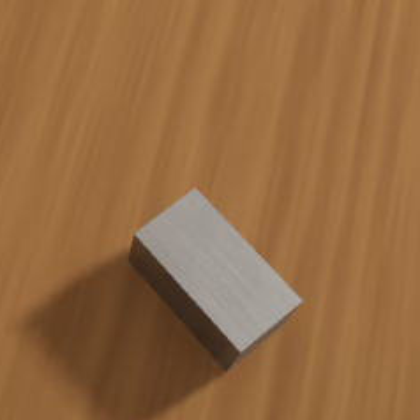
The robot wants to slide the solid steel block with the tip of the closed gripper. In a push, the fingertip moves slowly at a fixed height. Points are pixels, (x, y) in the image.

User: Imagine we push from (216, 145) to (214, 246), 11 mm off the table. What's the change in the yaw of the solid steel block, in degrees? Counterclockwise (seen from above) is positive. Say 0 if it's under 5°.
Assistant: 26
